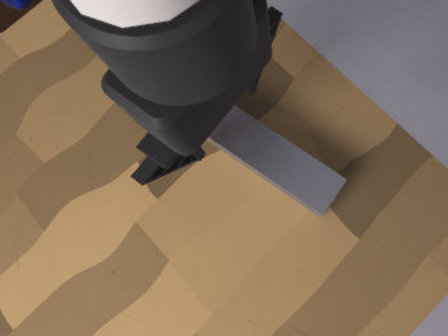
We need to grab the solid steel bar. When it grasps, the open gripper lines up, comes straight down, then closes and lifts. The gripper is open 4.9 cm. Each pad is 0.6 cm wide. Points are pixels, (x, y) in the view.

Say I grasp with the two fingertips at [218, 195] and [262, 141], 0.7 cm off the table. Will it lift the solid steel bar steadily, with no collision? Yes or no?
No
